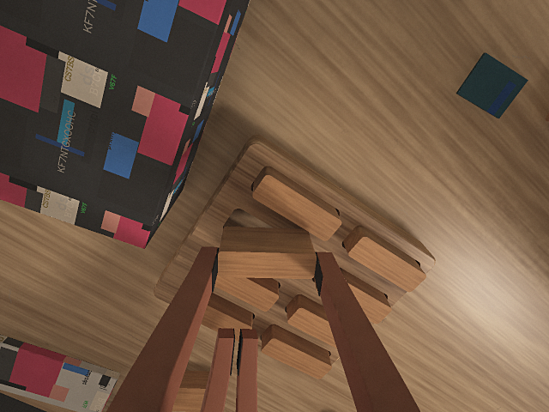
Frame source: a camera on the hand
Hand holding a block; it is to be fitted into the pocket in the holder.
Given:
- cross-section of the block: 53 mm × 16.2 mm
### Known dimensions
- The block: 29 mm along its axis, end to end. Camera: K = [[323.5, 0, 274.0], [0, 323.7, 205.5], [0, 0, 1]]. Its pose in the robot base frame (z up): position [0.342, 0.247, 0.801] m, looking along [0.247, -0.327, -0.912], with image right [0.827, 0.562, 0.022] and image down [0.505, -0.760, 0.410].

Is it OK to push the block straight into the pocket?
Not yet. Turn the block 30° clockwise, as seen from its rear end. Shift the block 1 mm farther from the camera. Then slide it straight in.
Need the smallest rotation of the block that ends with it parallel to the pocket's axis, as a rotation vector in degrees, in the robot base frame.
[2, -1, 0]
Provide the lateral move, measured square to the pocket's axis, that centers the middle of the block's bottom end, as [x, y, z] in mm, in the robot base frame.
[1.1, -0.6, 0.0]
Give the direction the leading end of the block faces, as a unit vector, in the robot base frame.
[-0.01, -0.04, -1.00]
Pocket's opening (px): [266, 240]
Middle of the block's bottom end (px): [265, 239]
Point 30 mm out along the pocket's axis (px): [266, 267]
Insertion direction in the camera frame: [-0.02, -0.41, 0.91]
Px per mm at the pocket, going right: 1.6
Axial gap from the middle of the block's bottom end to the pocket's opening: 1 mm
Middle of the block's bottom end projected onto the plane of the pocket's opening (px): [265, 238]
